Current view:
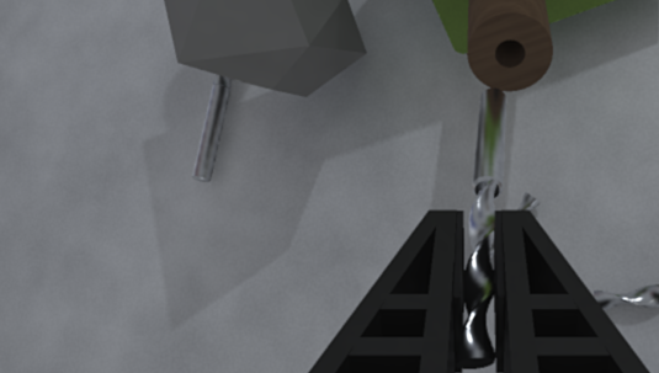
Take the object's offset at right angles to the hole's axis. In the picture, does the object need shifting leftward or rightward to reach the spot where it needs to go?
It needs shifting rightward.

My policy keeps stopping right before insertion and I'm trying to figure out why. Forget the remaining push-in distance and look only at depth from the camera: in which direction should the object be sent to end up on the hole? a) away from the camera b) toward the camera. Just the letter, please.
b

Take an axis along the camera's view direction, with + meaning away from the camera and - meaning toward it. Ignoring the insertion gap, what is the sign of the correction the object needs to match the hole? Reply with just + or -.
-

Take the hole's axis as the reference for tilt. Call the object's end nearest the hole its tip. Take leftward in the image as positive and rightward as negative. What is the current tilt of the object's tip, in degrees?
-3°

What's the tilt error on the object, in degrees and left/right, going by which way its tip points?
3° right
